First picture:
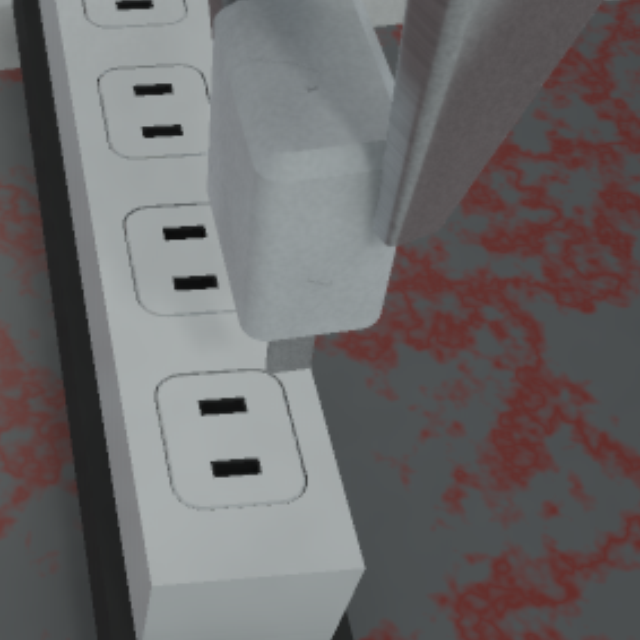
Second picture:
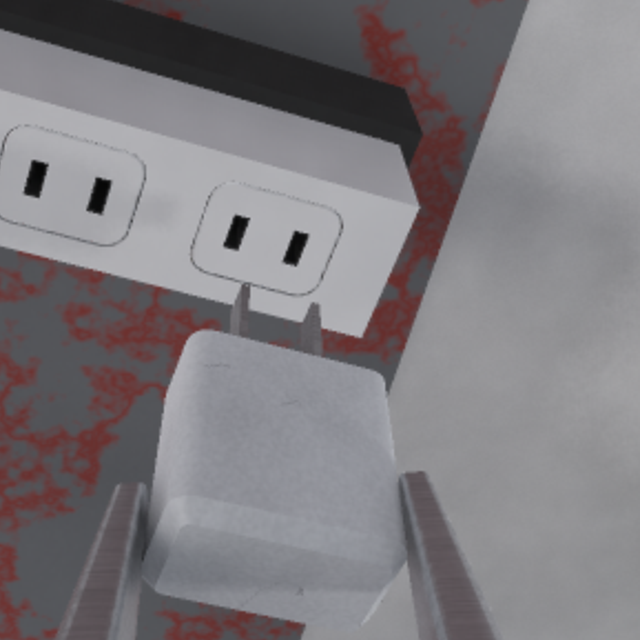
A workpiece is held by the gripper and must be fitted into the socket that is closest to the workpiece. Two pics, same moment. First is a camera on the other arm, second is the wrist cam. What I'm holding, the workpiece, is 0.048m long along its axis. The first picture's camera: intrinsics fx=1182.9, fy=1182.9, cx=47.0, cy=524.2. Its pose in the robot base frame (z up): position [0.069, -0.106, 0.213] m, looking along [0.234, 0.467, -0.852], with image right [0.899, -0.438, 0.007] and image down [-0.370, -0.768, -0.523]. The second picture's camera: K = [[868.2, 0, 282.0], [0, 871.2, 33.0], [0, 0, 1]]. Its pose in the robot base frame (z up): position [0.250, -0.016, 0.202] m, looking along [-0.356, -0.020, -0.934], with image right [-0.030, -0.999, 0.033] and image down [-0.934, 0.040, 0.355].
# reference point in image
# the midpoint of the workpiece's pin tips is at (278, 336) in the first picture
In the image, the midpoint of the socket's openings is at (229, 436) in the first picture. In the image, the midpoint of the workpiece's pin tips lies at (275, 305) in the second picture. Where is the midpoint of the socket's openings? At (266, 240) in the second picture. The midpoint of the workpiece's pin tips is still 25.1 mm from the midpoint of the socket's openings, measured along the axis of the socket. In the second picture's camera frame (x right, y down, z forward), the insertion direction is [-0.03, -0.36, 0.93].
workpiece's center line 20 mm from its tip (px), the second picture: (274, 398)
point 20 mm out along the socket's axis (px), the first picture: (247, 359)
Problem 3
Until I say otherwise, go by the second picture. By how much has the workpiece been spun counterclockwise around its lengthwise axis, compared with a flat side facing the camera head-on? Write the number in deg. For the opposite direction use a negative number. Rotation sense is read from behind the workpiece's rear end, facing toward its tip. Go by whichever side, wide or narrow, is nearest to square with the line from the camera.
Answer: -17.9
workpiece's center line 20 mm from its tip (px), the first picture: (290, 239)
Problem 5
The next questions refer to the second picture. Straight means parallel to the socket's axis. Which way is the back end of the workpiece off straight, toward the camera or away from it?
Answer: Away from the camera, by 4.8°.
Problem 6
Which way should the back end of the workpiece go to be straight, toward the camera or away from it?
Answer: Toward the camera, by 4.8°.
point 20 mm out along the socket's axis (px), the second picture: (267, 304)
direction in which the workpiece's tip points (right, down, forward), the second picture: [0.00, -0.43, 0.90]
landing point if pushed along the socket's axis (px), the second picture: (272, 224)
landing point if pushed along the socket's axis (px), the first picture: (252, 434)
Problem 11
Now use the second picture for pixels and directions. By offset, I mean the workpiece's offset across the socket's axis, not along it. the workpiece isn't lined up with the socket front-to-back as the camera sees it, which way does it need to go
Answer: back, away from the camera
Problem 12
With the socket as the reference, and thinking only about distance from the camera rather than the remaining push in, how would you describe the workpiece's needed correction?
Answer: Further from the camera
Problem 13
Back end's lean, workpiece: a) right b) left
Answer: b
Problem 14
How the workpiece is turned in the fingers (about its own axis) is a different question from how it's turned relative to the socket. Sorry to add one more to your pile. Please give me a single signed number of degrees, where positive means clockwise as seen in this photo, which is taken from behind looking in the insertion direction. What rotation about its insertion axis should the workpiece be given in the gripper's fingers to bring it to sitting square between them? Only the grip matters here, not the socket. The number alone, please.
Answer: -19.3
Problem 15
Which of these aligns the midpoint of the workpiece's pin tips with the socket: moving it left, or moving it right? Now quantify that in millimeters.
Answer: 1.3 mm left
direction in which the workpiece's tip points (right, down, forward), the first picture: [0.08, 0.52, 0.85]
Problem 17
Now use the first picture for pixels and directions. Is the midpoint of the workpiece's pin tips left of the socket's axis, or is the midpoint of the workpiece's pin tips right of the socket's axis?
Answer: right
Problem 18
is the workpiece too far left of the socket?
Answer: no
